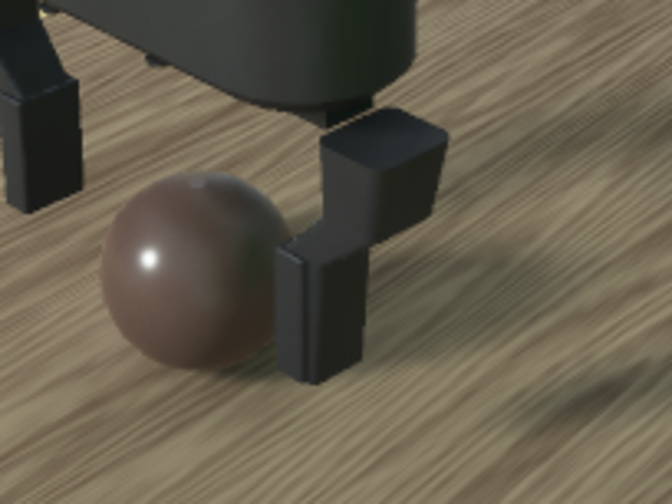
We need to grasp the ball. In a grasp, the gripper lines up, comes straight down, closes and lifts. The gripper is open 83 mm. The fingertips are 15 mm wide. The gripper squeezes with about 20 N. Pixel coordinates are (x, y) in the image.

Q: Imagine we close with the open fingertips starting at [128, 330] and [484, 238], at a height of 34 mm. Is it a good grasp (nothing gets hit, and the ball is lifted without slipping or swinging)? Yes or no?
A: No
